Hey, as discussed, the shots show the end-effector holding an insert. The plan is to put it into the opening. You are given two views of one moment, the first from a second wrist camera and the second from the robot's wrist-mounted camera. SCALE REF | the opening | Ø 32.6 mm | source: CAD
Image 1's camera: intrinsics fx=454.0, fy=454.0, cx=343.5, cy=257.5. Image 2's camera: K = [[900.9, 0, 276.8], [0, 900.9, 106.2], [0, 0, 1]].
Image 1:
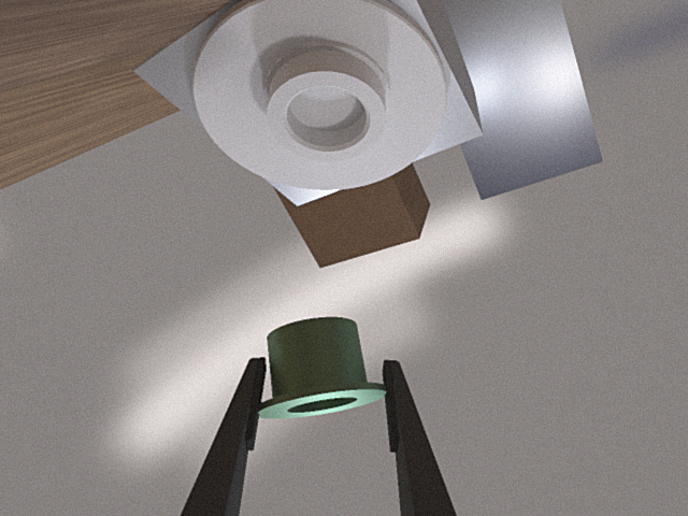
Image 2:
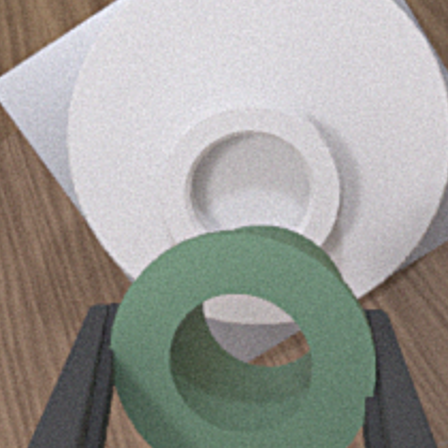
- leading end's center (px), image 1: [312, 332]
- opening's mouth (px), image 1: [326, 121]
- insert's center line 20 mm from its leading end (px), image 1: [321, 395]
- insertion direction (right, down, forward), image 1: [0.01, -0.87, 0.49]
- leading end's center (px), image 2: [264, 307]
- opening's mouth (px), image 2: [250, 194]
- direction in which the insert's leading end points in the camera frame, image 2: [0.14, -0.15, 0.98]
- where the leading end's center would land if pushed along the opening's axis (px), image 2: [259, 170]
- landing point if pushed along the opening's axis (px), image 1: [321, 133]

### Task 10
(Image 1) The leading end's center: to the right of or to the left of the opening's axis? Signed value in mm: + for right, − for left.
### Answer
-2

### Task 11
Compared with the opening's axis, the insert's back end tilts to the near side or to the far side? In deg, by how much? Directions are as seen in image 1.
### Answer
far side, 2.6°

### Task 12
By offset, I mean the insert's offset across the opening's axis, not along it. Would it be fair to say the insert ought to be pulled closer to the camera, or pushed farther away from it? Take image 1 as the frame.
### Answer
pulled

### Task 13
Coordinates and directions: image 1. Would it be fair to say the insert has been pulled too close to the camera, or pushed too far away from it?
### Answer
pushed
